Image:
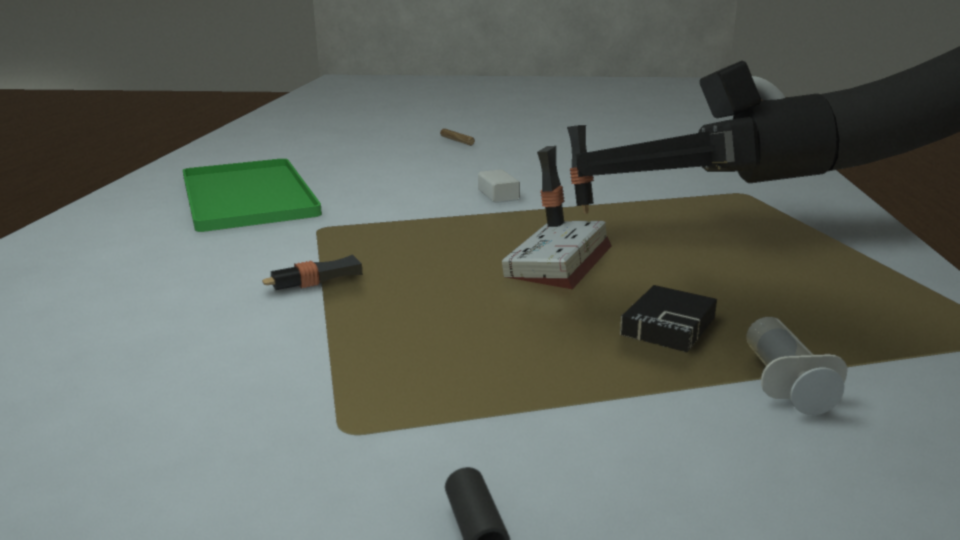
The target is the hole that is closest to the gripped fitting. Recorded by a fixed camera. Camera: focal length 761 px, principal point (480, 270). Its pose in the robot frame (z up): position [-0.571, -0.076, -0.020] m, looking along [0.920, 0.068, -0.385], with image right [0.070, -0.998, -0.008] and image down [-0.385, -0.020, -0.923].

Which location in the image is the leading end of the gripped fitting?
(586, 213)
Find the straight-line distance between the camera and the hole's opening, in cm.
64.0 cm
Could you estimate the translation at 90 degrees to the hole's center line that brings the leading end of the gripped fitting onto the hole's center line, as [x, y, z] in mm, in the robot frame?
[-4.1, -0.2, 0.3]
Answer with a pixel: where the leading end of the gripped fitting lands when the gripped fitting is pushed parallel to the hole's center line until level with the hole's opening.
(587, 222)
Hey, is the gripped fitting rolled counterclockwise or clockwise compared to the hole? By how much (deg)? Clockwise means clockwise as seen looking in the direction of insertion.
Can't tell exactly from this view: probably between 29 degrees clockwise and 15 degrees counterclockwise. I'd look again from closer, or from another side.
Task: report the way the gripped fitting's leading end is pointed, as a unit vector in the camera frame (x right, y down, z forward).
[0.13, 0.98, 0.13]
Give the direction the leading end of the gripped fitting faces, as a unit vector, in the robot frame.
[-0.25, -0.14, -0.96]
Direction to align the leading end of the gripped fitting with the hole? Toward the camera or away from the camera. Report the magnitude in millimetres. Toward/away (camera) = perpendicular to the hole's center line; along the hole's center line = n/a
Can't tell exactly from this view: probably between 15.0 mm toward and 2.0 mm toward. I'd look again from closer, or from another side.
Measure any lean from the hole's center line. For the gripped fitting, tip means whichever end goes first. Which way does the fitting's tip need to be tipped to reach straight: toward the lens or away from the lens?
Away from the lens, by 11°.
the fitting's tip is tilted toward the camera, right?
yes
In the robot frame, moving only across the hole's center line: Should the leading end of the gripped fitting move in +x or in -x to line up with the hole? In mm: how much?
Hard to tell from this view: probably between 11.0 mm -x and 2.0 mm +x. A closer look or another angle would help.
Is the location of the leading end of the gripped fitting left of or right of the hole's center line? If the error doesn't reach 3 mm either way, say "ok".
ok
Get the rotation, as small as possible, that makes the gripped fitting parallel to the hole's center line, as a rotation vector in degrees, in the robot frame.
[0, -11, 2]
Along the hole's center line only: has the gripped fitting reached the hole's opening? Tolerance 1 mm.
no
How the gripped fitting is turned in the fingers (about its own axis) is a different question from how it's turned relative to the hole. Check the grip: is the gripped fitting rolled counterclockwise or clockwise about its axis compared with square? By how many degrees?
Can't tell exactly from this view: somewhere between 41 degrees clockwise and 3 degrees counterclockwise. I'd look again from closer, or from another side.
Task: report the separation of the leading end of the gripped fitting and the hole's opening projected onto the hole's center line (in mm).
8.0
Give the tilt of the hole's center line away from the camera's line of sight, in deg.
74
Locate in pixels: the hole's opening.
(587, 224)
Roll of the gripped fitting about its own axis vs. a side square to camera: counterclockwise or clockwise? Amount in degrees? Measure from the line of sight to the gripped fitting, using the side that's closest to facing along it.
Hard to tell from this view: probably between 56 degrees clockwise and 12 degrees clockwise. I'd look again from closer, or from another side.
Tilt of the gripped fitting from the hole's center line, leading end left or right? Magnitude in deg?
0 degrees
